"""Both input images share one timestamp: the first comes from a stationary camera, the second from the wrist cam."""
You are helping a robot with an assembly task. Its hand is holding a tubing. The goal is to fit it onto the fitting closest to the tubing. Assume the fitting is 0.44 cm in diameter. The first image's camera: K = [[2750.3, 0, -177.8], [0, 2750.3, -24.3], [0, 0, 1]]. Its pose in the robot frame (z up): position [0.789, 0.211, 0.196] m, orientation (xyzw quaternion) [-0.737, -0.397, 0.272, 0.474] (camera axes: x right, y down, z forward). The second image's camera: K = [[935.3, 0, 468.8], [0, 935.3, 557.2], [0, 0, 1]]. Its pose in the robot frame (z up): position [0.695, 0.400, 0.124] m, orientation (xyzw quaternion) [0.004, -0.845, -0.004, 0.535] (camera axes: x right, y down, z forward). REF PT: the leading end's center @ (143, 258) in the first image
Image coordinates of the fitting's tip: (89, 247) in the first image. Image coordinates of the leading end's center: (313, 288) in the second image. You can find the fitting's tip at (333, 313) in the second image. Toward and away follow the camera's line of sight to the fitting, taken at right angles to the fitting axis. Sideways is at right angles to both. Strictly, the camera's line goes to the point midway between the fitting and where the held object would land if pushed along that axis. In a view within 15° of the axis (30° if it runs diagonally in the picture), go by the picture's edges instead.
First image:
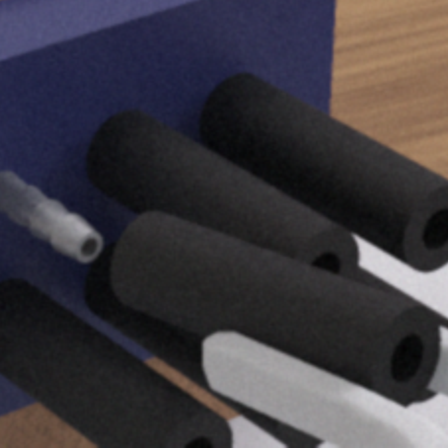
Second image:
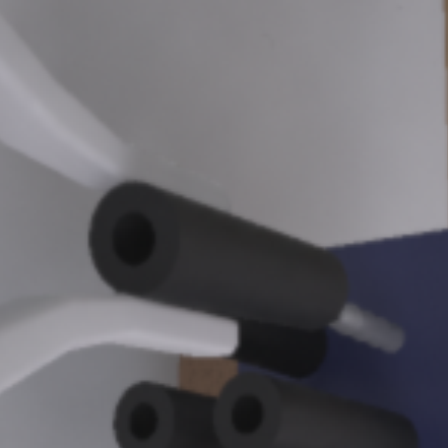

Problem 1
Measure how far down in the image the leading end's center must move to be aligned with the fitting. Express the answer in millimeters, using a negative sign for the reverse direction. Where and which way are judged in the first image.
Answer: 2.1

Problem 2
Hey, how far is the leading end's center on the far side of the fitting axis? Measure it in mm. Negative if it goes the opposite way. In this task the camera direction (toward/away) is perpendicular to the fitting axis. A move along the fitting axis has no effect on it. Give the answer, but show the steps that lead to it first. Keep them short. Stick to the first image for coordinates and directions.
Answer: The first image: leading end at (143, 258), fitting at (89, 247)
The second image: leading end at (313, 288), fitting at (333, 313)
Let g be the gap along the axis, d the offset away from the first image's camera, and s the offset downward in the first image
s ≈ -2.1 mm
In the first image it looks 5.2 mm out along the axis: 0.73 g + 0.69 d = 5.2
In the second image it looks -1.7 mm across the axis (down is positive): 0.95 d - 0.3 s = -1.7
Solving: g = 9.4 mm, d = -2.5 mm
Final answer: -2.5

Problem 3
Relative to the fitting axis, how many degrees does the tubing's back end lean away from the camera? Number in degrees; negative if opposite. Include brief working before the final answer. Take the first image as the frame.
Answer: If it were straight, the tubing would be seen about 48° from end-on
It's seen about 50° from end-on
Its back end leans 50 - 48 = 2° away from the camera, so its leading end points towards the camera
Final answer: 2

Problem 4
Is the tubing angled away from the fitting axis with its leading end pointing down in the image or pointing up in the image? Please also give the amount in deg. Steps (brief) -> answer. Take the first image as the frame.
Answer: Leading end at (143, 258)
30 mm back along its center line: (376, 347)
If it were straight, that would be at (346, 389)
The difference has a component of 52.2 px up in the image
At about 10.71 px/mm, that's 52.2 / 10.71 = 4.9 mm
Its back end leans asin(4.9 / 30) = 9° that way, so its leading end points down in the image
Final answer: Down, 9 degrees
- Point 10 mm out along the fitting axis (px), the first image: (149, 286)
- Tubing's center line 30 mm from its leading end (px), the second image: (158, 245)
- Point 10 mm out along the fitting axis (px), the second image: (289, 294)
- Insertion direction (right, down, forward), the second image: [0.43, 0.00, 0.90]
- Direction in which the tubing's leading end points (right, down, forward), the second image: [0.33, -0.13, 0.93]
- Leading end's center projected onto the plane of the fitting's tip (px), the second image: (354, 307)
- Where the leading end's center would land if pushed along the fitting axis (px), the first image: (86, 221)
